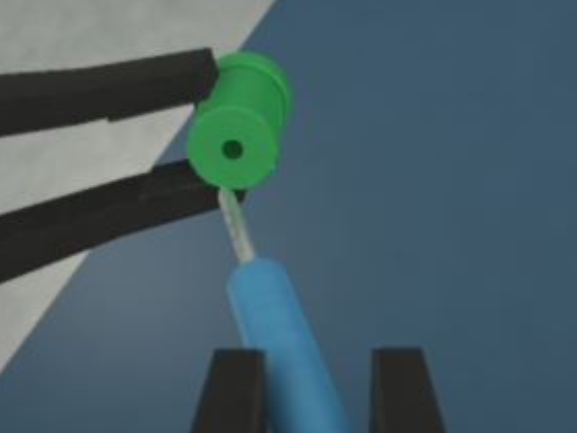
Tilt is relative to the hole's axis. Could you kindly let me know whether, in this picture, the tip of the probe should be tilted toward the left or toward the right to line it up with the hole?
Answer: The tip should be tilted toward the right.

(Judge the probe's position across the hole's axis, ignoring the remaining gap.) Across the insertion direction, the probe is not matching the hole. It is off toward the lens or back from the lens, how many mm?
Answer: Back from the lens, 3 mm.
